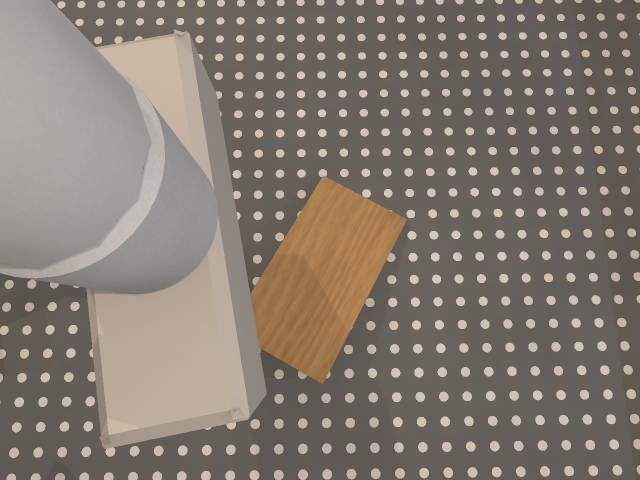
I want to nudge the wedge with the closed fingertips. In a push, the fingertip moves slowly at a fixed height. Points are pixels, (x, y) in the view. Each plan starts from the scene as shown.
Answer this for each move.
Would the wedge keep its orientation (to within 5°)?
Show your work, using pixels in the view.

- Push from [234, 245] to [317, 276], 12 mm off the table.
Center of mass: [311, 293]
Looking along the push, its line passes 10 mm left of the center of mass.
Pushing on the left turns it clockwise.
Answer: No.

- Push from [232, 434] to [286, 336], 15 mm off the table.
Center of mass: [311, 293]
The line of the push goes through the center of mass.
That leaves almost no lever to turn it.
Answer: Yes.

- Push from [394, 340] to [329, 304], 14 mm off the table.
Center of mass: [311, 293]
Looking along the push, its line passes 1 mm left of the center of mass.
That leaves almost no lever to turn it.
Answer: Yes.

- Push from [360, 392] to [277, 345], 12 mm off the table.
Center of mass: [311, 293]
Looking along the push, its line passes 35 mm left of the center of mass.
Pushing on the left turns it clockwise.
Answer: No.

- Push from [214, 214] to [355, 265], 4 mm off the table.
Center of mass: [311, 293]
Looking along the push, its line passes 25 mm left of the center of mass.
Pushing on the left turns it clockwise.
Answer: No.

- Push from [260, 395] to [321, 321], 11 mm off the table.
Center of mass: [311, 293]
Looking along the push, its line passes 15 mm right of the center of mass.
Pushing on the right turns it counterclockwise.
Answer: No.
